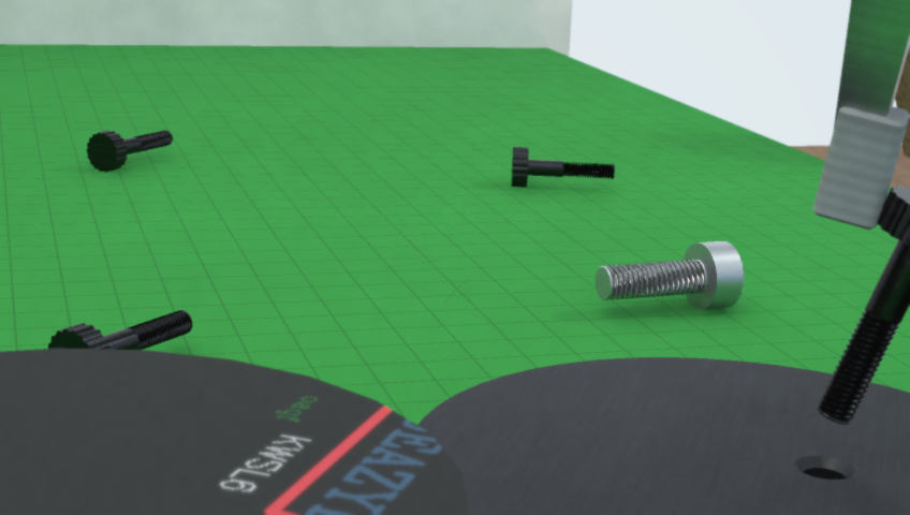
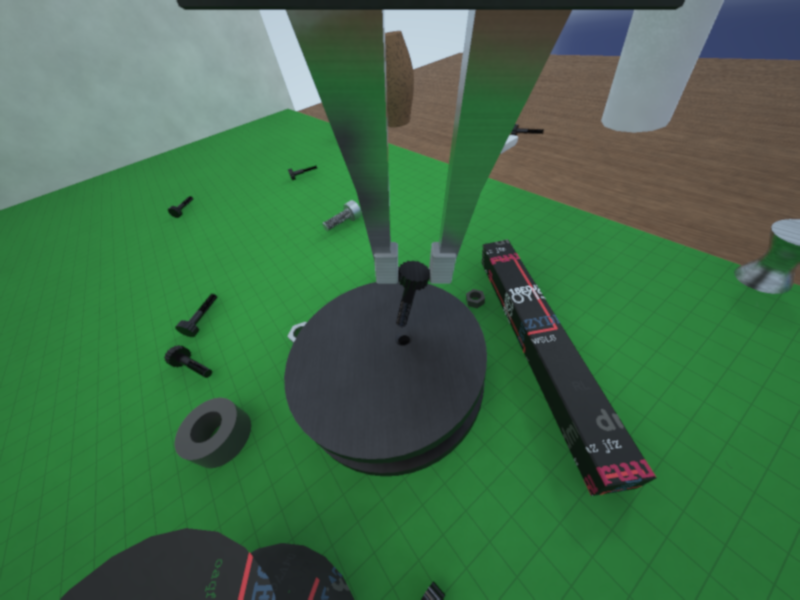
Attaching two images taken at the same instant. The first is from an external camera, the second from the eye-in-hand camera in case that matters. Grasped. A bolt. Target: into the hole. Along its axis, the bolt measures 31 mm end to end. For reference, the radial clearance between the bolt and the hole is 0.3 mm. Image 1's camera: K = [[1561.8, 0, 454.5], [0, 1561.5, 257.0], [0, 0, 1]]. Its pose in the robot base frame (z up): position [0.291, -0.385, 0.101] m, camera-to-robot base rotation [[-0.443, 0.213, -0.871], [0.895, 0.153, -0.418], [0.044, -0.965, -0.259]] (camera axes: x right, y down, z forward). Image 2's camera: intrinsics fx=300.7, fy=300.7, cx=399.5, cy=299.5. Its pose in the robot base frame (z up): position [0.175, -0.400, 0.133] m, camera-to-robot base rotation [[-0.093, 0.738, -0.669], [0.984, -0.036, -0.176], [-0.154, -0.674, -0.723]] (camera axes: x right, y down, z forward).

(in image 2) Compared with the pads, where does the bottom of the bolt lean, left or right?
Left
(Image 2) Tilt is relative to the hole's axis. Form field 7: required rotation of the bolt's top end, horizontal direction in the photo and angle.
Left, 18.1°
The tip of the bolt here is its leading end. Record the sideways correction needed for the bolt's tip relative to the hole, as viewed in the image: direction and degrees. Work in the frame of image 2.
Right, 18.1°
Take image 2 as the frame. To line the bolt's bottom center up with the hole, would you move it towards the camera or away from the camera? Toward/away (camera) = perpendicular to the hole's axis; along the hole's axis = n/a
Towards
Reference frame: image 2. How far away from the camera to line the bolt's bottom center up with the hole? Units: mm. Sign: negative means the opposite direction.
-4
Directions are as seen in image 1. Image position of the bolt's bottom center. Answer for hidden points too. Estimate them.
(833, 415)
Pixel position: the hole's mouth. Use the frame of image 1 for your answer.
(825, 467)
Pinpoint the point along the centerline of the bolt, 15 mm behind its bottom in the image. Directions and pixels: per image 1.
(882, 316)
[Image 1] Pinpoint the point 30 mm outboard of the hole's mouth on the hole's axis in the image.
(850, 245)
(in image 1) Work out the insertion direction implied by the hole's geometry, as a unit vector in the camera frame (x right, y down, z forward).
[-0.04, 0.96, 0.26]
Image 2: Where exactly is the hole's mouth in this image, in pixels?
(403, 338)
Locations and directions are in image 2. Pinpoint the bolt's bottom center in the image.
(401, 323)
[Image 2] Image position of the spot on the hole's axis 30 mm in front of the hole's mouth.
(391, 291)
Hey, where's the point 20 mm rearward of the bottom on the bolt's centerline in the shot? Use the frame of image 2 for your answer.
(409, 291)
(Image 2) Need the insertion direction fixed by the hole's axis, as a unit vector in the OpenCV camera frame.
[0.15, 0.67, 0.72]
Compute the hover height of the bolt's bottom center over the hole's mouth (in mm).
6
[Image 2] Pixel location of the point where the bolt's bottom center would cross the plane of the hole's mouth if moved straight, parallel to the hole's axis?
(403, 331)
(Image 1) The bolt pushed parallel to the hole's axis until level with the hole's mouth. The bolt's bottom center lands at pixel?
(828, 456)
